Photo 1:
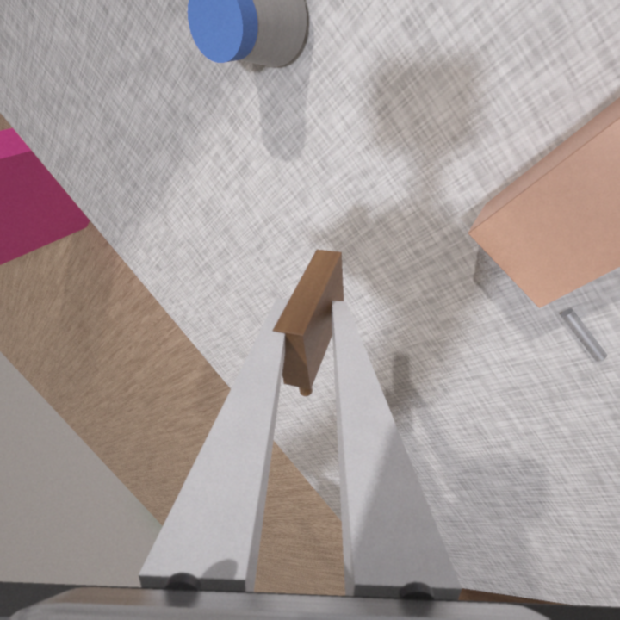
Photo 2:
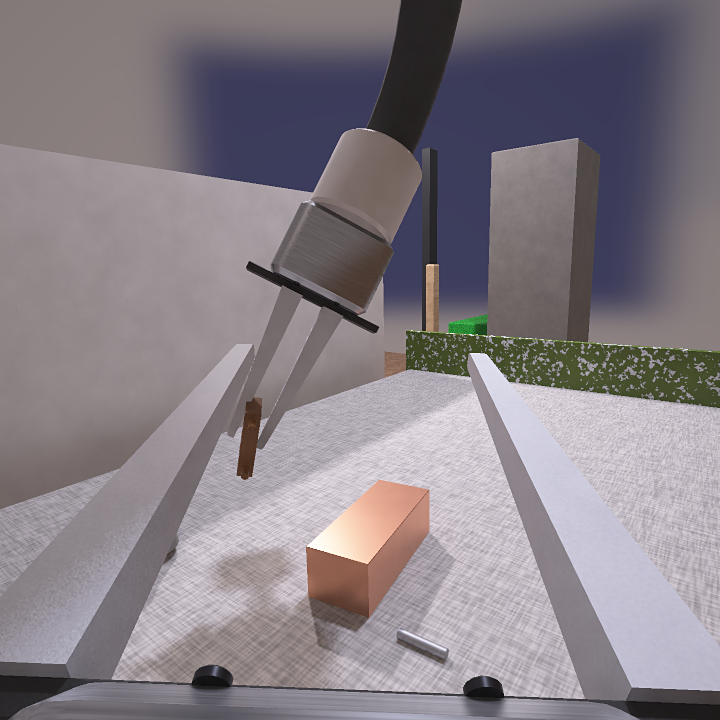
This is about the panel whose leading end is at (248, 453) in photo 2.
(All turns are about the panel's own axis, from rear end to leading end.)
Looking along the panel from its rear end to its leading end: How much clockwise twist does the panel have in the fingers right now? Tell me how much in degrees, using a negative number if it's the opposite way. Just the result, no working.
16.8

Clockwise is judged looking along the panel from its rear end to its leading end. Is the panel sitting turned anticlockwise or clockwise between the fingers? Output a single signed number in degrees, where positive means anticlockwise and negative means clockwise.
-16.8

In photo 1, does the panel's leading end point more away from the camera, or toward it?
Away
